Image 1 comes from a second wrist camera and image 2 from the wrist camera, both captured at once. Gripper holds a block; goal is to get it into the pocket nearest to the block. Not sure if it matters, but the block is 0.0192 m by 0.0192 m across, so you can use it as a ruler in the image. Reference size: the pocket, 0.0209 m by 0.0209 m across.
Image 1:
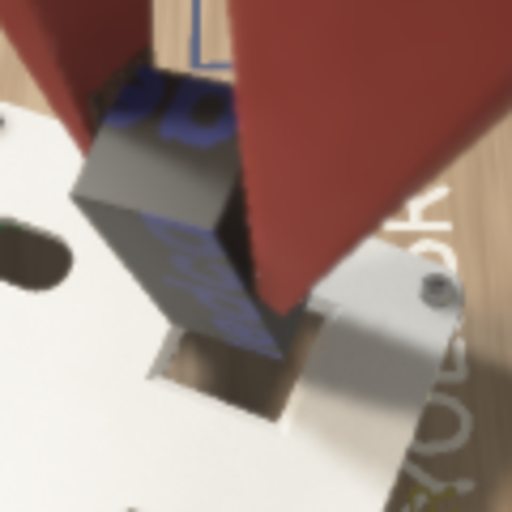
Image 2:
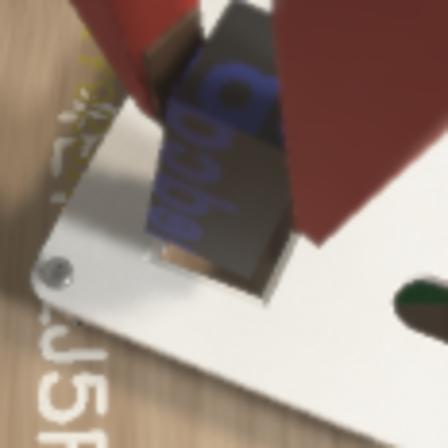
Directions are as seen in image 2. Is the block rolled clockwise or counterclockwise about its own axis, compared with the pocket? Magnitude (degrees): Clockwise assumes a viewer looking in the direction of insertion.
1 degree counterclockwise

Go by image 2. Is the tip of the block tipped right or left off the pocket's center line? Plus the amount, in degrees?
12 degrees left

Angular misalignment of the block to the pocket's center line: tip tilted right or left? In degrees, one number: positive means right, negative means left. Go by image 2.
-12

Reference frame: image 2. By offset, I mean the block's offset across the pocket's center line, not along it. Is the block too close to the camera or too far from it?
Too close

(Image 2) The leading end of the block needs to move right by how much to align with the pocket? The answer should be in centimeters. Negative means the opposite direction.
0.16

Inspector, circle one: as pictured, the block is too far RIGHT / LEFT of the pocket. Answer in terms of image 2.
Left

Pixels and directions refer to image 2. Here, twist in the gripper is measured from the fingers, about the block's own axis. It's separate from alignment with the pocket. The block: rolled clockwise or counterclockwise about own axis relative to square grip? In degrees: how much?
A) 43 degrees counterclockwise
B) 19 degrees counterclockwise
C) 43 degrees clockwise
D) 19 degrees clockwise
B
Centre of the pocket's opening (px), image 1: [244, 341]
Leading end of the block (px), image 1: [250, 285]
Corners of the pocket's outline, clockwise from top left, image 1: [212, 266], [326, 311], [278, 421], [160, 374]
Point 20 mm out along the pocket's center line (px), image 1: [242, 294]
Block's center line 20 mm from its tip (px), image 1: [218, 228]
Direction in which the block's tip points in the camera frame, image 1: [0.11, 0.23, 0.97]
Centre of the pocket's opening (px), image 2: [232, 226]
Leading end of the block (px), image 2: [219, 209]
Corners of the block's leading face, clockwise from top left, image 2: [192, 142], [292, 188], [249, 280], [144, 232]
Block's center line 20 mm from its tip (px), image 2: [239, 155]
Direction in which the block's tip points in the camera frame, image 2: [-0.31, 0.25, 0.92]
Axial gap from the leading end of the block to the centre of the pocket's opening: 1.53 cm
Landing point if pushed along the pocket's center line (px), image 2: [225, 244]
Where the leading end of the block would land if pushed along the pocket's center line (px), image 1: [250, 322]
